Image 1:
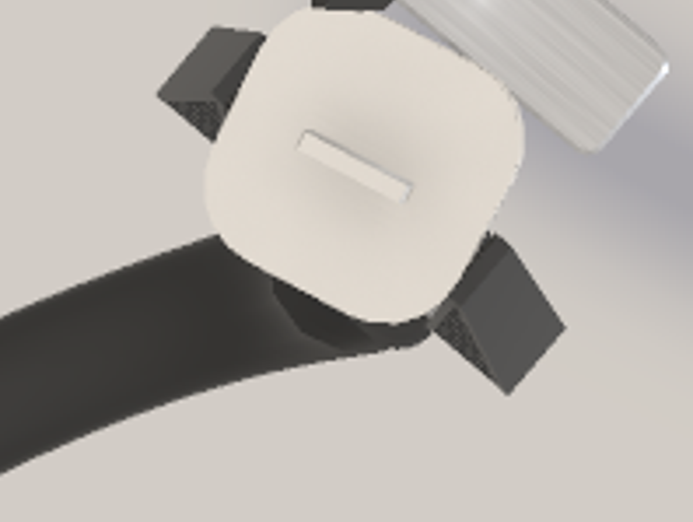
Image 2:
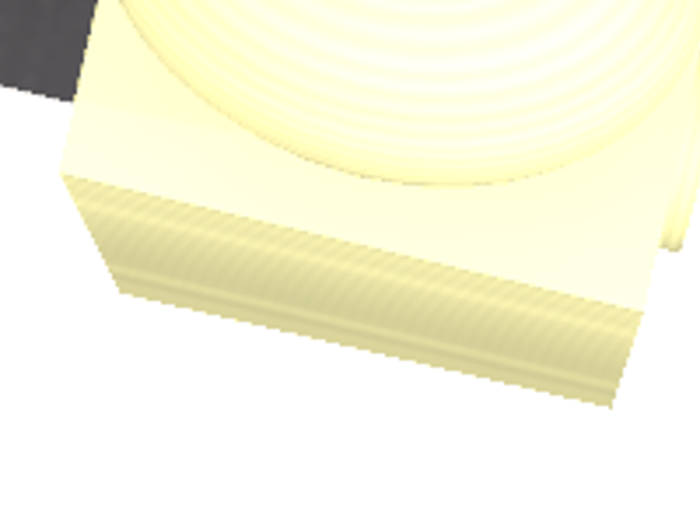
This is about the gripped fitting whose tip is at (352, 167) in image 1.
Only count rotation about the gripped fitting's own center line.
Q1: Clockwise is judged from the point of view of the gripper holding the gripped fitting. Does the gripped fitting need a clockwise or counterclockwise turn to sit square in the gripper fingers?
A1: Counterclockwise
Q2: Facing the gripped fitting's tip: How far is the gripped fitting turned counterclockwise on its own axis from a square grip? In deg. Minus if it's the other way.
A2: 12
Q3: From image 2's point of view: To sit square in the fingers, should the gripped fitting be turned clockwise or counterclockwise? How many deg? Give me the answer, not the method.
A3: 12° counterclockwise
